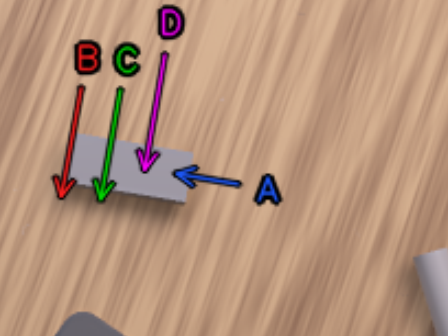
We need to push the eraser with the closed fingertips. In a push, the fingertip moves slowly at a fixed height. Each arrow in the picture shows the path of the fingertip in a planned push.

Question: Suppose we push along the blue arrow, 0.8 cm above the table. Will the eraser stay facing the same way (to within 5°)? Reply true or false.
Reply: true
